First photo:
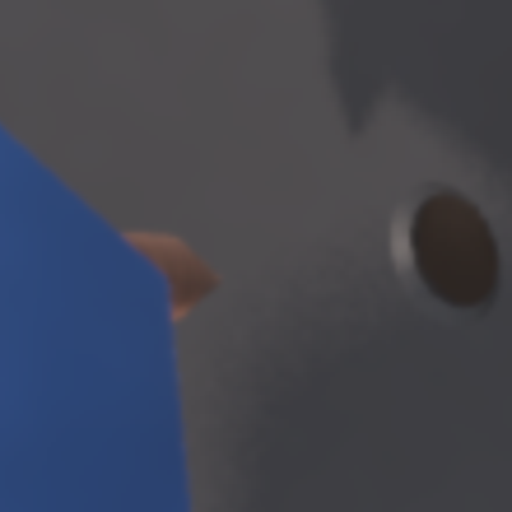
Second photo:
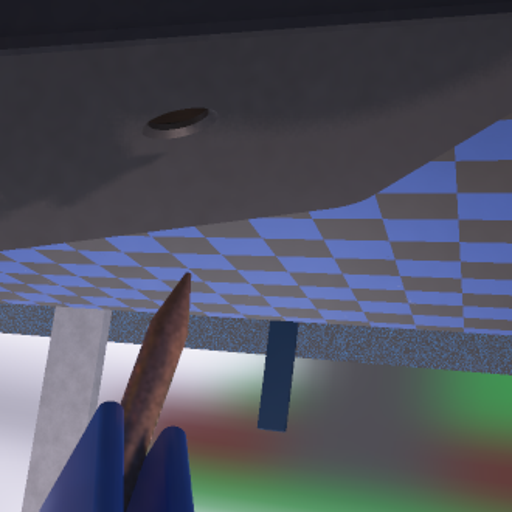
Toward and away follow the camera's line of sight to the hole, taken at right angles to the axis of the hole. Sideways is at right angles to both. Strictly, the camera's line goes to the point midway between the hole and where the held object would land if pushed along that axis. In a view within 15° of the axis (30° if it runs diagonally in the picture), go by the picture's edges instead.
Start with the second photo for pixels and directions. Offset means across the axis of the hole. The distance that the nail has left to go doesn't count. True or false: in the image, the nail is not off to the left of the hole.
False
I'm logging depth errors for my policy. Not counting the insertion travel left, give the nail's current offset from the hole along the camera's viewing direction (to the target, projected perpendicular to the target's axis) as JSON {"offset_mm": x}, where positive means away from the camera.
{"offset_mm": 3}
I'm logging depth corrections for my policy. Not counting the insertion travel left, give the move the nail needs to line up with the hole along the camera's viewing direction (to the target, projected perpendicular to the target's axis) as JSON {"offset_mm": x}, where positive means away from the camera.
{"offset_mm": -3}
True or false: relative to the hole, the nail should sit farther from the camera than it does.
False
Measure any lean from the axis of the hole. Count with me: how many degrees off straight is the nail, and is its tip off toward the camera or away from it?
13 degrees, away from the camera.
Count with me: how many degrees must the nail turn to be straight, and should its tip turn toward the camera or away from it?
13 degrees, toward the camera.
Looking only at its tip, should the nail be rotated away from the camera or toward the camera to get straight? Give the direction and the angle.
Toward the camera, 13°
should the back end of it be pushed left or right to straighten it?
right
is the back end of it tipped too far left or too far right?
left
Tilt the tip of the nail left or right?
Left
